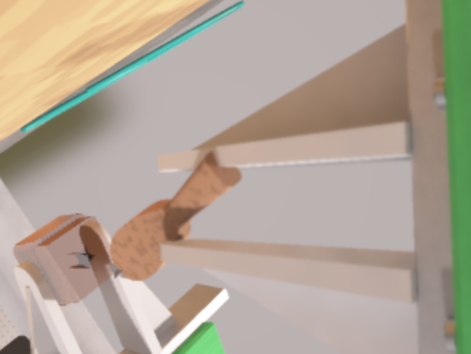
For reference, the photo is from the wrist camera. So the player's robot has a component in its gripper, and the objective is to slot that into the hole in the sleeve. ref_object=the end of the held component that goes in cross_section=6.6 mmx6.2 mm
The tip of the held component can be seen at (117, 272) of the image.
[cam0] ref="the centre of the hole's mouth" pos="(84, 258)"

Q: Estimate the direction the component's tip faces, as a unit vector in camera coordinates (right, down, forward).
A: [-0.43, 0.47, 0.78]
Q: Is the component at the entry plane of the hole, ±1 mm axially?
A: no
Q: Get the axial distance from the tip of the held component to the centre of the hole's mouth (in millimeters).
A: 25
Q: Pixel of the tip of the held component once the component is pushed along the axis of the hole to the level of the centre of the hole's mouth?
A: (77, 271)
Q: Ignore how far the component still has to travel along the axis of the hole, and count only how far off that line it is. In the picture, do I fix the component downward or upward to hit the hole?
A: Fix it upward in the picture.
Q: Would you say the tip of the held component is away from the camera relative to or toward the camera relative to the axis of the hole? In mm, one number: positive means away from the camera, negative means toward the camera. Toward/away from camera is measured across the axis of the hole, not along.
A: -3
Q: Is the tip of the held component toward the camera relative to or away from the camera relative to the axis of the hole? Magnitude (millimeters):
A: 3 mm toward
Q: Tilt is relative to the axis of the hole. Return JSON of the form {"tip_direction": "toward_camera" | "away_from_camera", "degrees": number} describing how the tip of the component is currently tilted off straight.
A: {"tip_direction": "away_from_camera", "degrees": 15}
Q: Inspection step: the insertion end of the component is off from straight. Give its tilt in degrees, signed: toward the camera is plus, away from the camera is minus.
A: -15°
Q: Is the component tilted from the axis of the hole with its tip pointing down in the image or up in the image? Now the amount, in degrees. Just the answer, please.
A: 19° down
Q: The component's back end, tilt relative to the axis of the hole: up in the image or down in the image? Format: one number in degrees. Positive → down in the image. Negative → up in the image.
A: -19
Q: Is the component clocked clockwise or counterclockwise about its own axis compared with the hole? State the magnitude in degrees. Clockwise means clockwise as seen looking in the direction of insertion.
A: 1° counterclockwise
